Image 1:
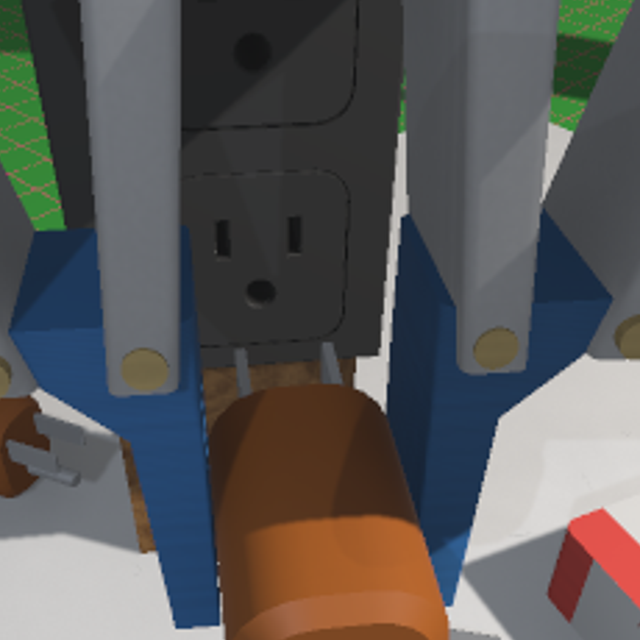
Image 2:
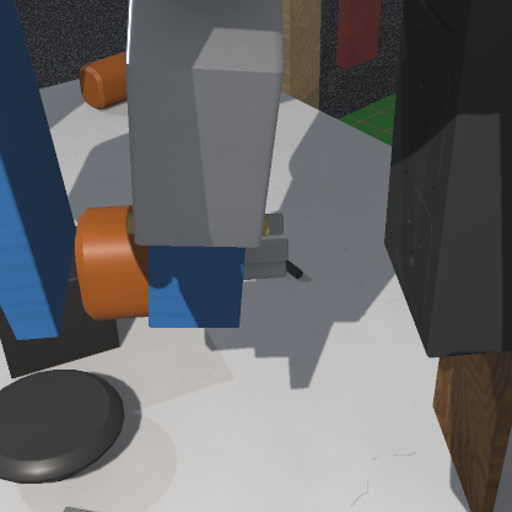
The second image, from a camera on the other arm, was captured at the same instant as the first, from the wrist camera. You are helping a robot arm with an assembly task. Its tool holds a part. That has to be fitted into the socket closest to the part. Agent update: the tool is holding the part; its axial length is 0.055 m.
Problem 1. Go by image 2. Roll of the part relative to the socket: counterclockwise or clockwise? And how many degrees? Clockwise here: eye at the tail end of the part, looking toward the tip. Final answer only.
0°
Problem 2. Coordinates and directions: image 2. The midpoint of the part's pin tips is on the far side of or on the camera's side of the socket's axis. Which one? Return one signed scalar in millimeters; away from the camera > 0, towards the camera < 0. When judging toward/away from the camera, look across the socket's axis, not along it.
0
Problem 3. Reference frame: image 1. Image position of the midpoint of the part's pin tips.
(283, 389)
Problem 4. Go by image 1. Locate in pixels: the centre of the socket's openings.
(259, 265)
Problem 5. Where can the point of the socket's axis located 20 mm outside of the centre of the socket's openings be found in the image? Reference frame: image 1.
(271, 328)
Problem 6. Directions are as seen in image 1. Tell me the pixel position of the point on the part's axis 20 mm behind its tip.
(300, 479)
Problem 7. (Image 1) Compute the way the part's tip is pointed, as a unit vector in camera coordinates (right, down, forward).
[-0.13, -0.72, 0.68]
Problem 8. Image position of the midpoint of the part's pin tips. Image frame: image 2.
(285, 251)
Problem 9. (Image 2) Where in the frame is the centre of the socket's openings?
(413, 243)
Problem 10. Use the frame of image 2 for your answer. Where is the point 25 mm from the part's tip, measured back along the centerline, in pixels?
(194, 257)
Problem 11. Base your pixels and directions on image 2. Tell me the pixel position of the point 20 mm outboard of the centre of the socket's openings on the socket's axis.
(343, 247)
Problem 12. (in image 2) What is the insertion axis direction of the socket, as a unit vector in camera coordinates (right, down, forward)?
[0.99, -0.06, 0.13]
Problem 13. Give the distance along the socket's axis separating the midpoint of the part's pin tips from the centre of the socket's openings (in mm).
36
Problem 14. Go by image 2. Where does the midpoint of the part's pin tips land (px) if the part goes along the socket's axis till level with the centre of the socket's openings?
(413, 243)
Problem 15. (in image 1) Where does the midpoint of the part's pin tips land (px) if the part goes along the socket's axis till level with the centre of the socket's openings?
(260, 264)
